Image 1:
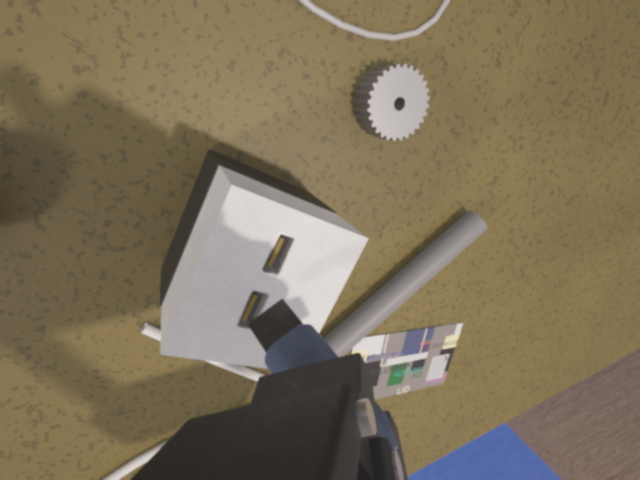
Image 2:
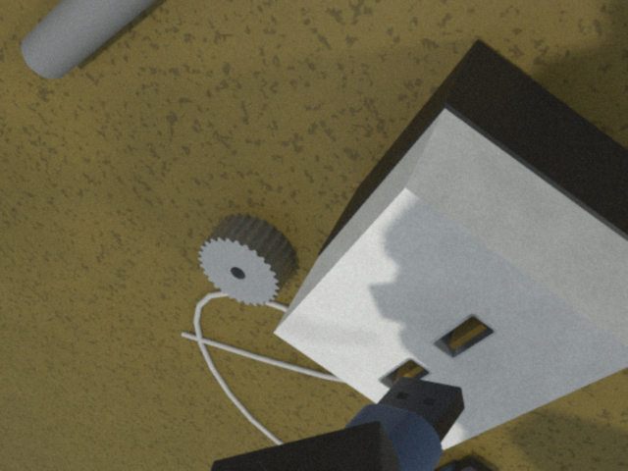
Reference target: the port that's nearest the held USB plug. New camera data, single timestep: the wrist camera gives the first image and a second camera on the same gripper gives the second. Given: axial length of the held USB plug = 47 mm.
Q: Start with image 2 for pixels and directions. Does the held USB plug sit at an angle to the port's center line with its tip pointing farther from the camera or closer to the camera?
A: farther
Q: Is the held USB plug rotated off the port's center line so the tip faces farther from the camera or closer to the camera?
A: farther
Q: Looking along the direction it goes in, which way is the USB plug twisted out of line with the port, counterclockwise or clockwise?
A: It's twisted 39° clockwise out of line.
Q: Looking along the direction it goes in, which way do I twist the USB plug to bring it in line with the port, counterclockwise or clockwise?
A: Twist it 39° counterclockwise.
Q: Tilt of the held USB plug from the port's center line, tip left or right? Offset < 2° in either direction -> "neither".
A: right
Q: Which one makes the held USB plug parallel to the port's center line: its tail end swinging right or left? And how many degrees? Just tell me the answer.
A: right, 14°
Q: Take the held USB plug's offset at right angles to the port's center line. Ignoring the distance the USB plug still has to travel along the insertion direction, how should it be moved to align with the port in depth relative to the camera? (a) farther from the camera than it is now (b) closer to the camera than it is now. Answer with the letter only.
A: b
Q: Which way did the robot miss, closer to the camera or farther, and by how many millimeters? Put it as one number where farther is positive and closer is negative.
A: +4.7 mm
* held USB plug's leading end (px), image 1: [267, 314]
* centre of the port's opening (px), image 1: [252, 310]
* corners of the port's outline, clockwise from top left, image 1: [253, 291], [267, 295], [252, 328], [237, 325]
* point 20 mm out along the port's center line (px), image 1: [268, 351]
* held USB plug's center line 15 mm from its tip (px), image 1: [295, 352]
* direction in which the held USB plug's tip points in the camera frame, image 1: [-0.57, -0.51, 0.64]
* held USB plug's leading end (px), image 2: [432, 391]
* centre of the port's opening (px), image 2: [462, 337]
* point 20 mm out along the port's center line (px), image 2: [436, 429]
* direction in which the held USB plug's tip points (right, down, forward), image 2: [0.59, -0.37, 0.72]
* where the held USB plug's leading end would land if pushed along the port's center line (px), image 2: [445, 348]
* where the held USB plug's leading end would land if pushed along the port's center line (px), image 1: [259, 296]
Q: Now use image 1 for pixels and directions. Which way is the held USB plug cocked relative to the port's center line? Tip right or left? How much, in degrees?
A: left, 10°
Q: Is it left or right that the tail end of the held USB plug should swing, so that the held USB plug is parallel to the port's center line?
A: left
